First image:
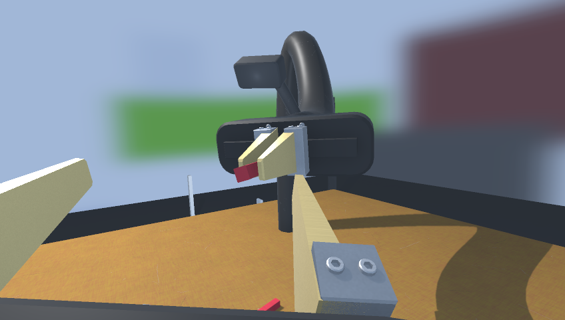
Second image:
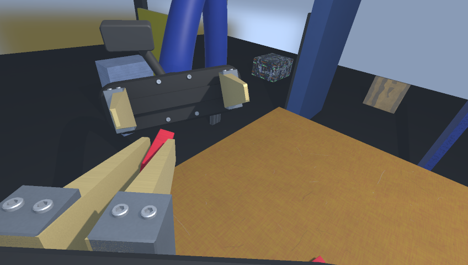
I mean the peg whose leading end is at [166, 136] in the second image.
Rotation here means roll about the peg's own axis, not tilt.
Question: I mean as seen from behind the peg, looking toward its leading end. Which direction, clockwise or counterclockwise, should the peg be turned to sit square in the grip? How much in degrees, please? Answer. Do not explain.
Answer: counterclockwise, 15°

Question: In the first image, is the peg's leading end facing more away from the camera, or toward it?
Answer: toward

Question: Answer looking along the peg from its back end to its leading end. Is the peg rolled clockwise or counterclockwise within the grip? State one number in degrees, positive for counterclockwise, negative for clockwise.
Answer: -15
